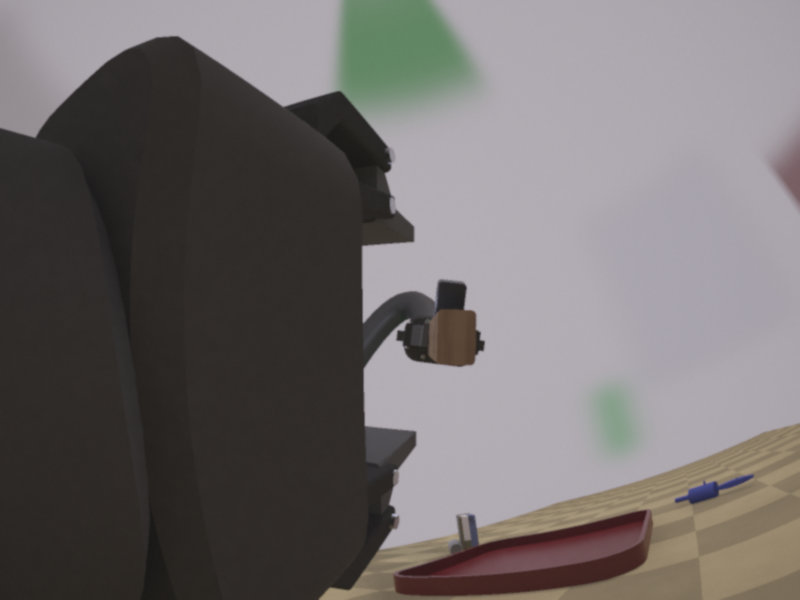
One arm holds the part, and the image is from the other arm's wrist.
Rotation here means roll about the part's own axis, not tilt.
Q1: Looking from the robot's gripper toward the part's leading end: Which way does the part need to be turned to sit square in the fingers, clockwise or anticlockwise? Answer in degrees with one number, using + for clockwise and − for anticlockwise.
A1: -6

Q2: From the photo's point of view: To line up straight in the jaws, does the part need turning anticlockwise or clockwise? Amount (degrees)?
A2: Clockwise, 6°
